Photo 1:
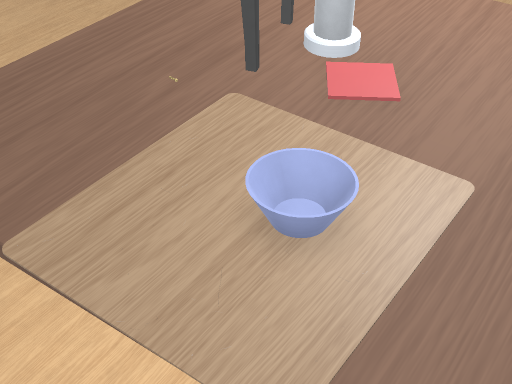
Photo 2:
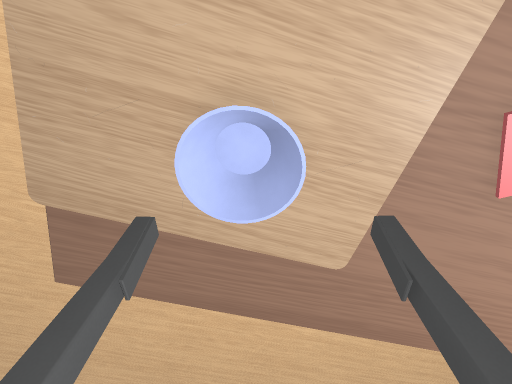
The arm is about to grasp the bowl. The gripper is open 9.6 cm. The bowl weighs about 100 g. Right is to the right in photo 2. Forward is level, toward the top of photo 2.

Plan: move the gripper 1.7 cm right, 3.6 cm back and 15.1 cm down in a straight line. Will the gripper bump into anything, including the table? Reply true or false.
false
